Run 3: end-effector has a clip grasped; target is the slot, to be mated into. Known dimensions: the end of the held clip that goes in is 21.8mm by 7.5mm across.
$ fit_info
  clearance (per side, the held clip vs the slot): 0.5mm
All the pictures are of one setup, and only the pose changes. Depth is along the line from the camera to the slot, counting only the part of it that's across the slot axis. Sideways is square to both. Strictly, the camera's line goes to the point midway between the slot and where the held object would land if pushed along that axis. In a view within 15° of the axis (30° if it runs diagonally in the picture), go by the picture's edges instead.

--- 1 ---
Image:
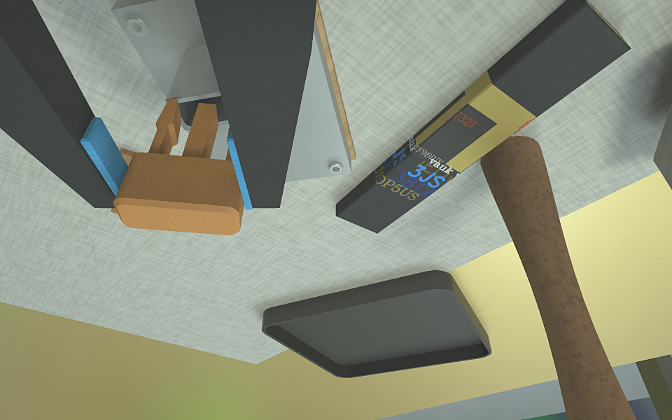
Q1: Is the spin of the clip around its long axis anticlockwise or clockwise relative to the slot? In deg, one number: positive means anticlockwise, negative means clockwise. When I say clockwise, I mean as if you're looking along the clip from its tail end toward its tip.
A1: -19.4
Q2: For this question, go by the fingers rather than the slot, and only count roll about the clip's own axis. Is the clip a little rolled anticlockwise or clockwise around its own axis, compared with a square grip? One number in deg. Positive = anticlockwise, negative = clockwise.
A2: -7.9
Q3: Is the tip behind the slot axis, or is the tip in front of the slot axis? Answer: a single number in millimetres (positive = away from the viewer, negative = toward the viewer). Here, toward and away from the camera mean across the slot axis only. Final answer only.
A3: -2.3
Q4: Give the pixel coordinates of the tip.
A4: x=209, y=113
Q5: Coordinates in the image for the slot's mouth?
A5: x=217, y=109
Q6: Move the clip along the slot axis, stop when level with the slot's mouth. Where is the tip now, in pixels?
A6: x=212, y=101

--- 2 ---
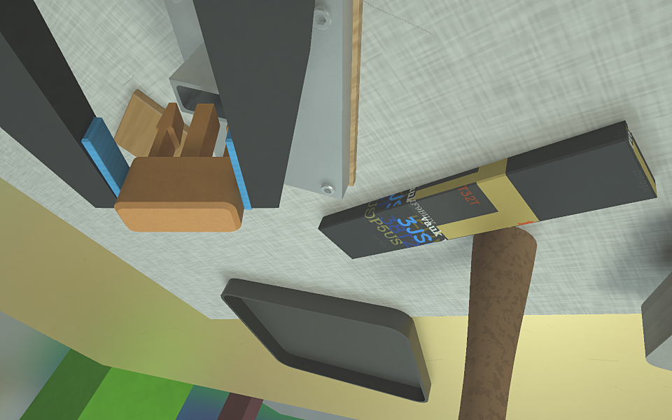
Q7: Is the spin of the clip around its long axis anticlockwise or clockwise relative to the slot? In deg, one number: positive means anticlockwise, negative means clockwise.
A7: 0.0
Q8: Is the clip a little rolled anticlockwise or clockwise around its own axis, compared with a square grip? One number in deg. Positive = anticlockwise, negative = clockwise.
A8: 0.0
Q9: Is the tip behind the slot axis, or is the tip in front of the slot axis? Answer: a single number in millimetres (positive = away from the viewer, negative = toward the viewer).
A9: 0.3
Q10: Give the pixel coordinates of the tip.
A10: x=209, y=113
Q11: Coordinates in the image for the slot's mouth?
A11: x=216, y=105
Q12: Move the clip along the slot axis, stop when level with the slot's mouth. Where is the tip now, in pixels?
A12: x=215, y=105

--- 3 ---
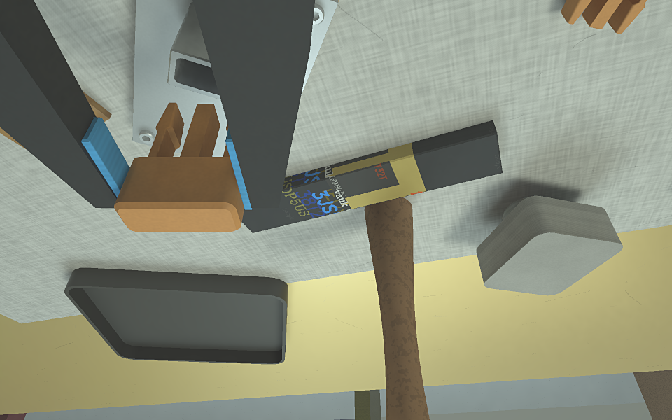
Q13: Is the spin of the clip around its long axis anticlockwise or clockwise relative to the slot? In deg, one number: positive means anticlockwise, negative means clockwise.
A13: 21.8
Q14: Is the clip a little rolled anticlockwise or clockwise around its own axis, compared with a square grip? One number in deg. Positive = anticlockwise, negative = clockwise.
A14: 0.0
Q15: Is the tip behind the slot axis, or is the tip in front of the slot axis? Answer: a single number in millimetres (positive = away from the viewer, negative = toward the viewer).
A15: 2.4
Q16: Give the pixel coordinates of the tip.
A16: x=209, y=113
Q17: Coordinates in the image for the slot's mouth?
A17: x=217, y=82
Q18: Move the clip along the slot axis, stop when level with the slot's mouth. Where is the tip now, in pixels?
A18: x=216, y=89

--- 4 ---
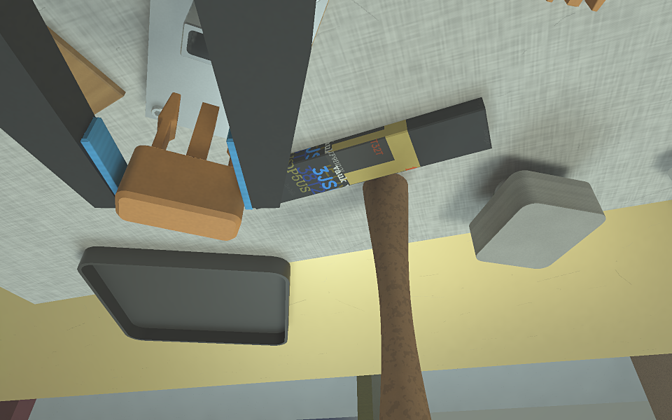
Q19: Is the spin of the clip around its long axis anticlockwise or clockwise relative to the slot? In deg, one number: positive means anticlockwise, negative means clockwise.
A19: 0.0
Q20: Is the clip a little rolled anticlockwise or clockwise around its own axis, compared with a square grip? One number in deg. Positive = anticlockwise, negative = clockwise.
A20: -21.4
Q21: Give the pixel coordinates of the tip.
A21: x=209, y=113
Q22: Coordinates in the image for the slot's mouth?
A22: x=225, y=53
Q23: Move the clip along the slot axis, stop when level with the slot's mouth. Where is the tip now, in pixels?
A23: x=226, y=54

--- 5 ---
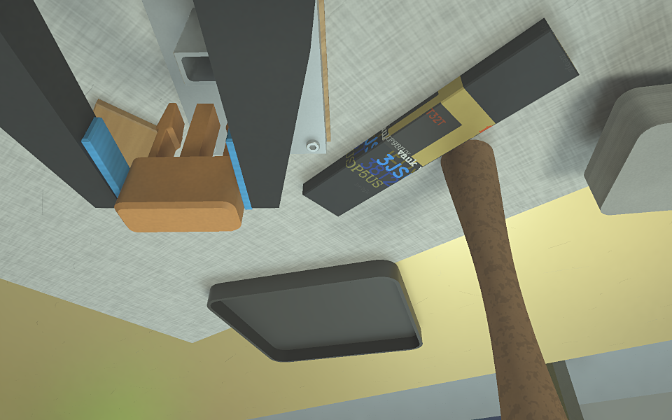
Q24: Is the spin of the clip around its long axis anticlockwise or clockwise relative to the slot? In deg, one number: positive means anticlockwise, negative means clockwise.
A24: 0.0
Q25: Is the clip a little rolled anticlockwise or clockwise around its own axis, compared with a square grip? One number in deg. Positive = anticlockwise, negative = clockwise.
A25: 1.1
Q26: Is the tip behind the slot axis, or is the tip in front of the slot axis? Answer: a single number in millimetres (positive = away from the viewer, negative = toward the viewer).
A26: 0.0
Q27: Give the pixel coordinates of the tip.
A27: x=209, y=113
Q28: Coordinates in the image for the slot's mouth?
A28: x=222, y=68
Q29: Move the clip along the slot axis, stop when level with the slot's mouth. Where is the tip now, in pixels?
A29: x=222, y=68

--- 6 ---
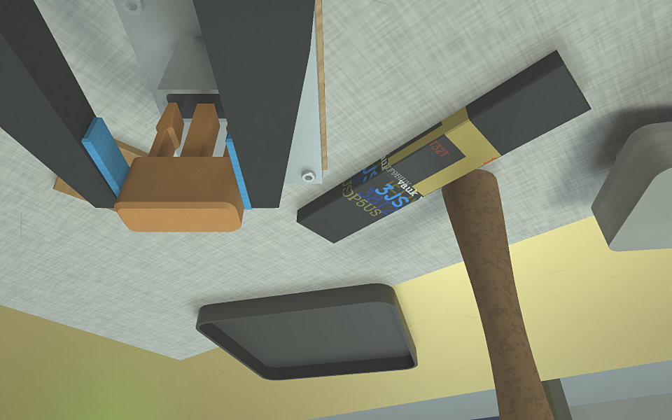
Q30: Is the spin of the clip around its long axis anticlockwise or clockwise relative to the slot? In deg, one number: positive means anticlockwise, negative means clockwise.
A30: 0.0
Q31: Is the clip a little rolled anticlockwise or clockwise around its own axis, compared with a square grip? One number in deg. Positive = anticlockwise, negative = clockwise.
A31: 0.0
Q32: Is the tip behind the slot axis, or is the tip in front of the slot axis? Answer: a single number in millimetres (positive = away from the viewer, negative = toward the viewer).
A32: 0.0
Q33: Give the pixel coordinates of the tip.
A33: x=209, y=113
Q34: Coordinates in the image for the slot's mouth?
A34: x=211, y=106
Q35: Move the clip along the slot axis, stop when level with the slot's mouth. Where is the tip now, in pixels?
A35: x=211, y=106

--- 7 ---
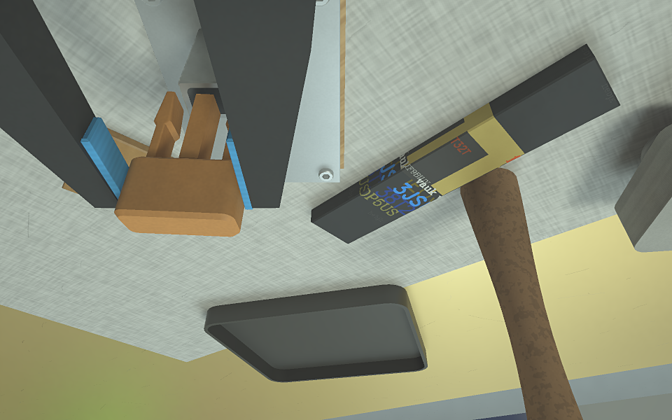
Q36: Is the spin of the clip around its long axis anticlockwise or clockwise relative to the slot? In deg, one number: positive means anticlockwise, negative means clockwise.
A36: -0.4
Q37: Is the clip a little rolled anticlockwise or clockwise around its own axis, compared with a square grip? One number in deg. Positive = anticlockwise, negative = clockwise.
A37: -0.2
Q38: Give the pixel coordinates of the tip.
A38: x=209, y=103
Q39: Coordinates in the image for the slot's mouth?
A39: x=234, y=101
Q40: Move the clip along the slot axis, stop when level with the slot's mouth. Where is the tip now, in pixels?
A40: x=210, y=100

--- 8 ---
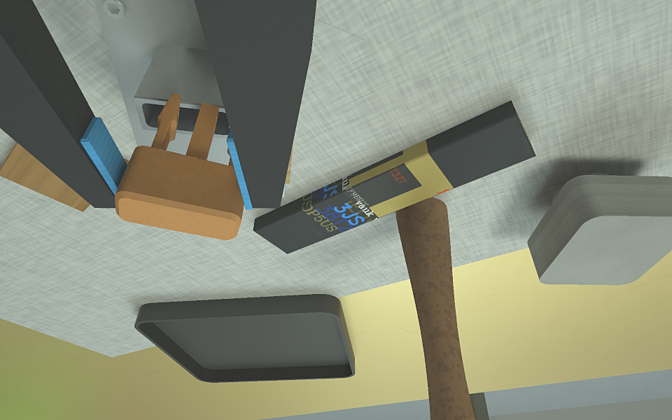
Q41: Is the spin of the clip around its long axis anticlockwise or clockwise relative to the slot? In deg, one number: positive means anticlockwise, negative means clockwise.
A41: -11.5
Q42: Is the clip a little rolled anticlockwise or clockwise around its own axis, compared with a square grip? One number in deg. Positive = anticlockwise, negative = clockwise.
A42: -20.2
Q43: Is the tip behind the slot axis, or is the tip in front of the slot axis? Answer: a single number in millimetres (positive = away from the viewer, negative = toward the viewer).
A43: -6.2
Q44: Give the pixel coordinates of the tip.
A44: x=209, y=114
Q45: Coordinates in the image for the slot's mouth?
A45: x=187, y=119
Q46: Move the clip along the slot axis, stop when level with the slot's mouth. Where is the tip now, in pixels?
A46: x=210, y=110
